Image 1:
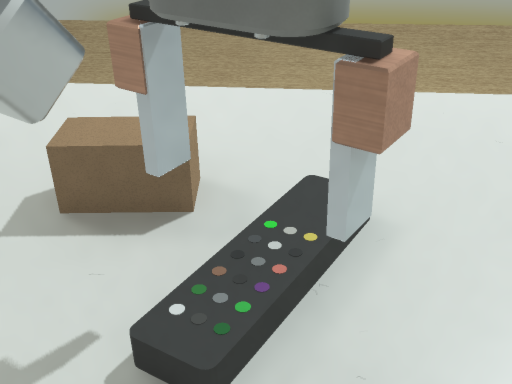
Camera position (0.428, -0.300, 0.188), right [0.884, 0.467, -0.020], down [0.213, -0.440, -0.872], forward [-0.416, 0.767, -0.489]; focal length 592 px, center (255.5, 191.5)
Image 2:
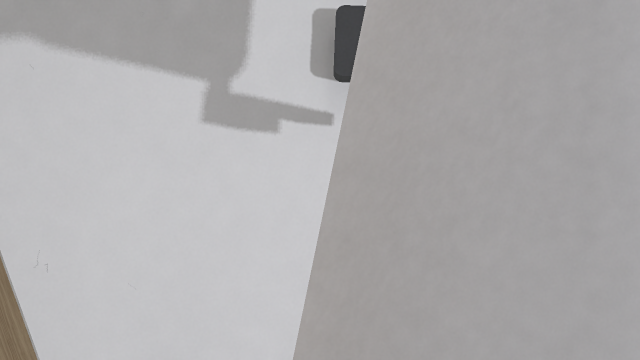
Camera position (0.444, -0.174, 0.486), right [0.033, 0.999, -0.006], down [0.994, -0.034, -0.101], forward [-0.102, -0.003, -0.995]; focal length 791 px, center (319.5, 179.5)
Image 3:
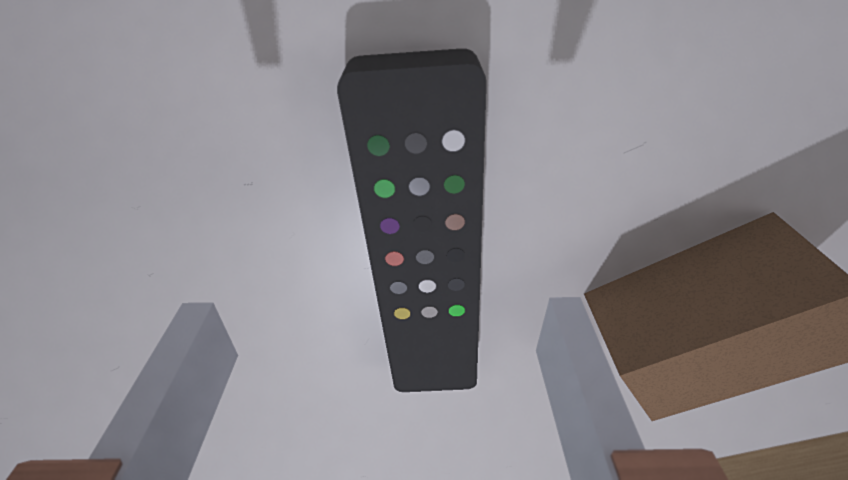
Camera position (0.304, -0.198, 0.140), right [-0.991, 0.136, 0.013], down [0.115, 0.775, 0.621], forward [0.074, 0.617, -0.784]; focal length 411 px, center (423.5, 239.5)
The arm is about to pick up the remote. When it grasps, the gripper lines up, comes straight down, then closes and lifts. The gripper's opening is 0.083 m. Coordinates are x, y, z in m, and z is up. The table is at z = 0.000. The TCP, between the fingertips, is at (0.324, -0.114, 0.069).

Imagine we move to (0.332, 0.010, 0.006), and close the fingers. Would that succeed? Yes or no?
No
